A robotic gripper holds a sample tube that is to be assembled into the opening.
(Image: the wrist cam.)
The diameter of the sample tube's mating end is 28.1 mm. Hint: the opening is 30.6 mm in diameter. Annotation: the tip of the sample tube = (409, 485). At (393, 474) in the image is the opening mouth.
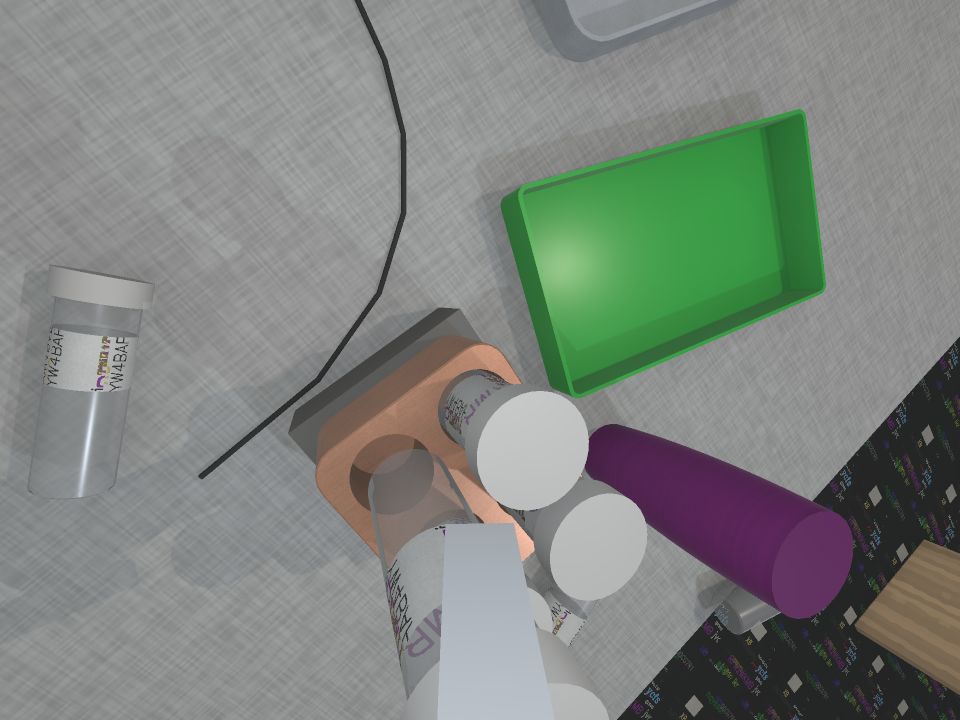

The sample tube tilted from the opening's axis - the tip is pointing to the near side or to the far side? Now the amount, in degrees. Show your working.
Tip at (409, 485)
30 mm back along its center line: (429, 538)
If it were straight, that would be at (427, 527)
The difference has a component of 10.0 px to the far side
At about 3.2 px/mm, that's 10.0 / 3.2 = 3.1 mm
Its back end leans asin(3.1 / 30) = 6° that way, so its tip points to the near side
Answer: near side, 6 degrees

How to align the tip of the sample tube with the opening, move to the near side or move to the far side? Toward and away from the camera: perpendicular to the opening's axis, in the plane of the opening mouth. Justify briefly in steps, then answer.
Tip at (409, 485), opening at (393, 474)
Gap along the axis ≈ 11.5 mm
Pushed straight in, it lands at (404, 473)
Its miss has a component of 3.5 px to the far side
Scale that way ≈ 2.55 px/mm
Offset = 3.5 / 2.55 = 1.4 mm
Answer: near side
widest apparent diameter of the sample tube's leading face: 76 px
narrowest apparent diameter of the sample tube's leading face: 64 px
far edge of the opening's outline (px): (407, 510)
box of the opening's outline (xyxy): [349, 434, 434, 514]
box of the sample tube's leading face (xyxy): [372, 451, 445, 518]
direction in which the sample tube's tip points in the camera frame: [-0.33, -0.23, 0.92]
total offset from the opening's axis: 4.1 mm
